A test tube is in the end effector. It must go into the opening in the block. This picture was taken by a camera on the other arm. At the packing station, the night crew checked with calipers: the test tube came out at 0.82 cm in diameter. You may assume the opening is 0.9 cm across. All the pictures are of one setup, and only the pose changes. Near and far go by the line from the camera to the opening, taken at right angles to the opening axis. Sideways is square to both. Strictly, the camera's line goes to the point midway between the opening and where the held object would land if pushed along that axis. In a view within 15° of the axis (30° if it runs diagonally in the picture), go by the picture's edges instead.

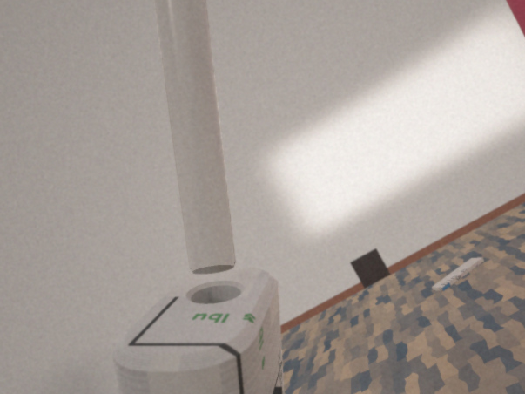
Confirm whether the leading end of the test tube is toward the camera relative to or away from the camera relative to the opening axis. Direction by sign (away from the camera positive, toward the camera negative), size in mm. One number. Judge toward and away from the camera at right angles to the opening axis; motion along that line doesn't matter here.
-0.1
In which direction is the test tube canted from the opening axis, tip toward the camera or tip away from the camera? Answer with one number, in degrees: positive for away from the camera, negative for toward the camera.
-9
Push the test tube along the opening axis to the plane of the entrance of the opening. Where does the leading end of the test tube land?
[215, 291]
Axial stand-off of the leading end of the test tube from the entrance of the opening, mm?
4.5 mm

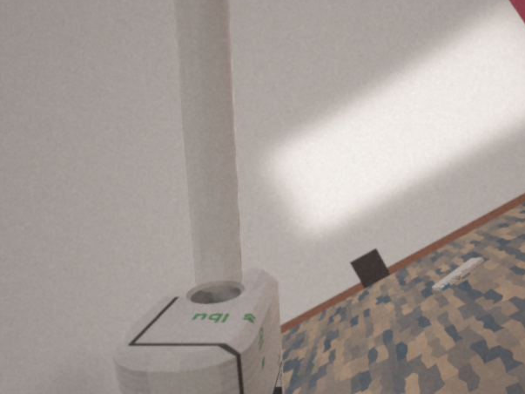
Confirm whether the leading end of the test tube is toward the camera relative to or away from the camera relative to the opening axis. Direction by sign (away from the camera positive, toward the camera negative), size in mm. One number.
-1.2
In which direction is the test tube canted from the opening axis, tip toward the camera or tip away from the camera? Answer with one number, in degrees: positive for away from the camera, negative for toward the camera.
-1
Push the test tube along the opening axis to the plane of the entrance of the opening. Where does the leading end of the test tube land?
[220, 293]
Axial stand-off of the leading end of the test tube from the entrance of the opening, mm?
1.8 mm
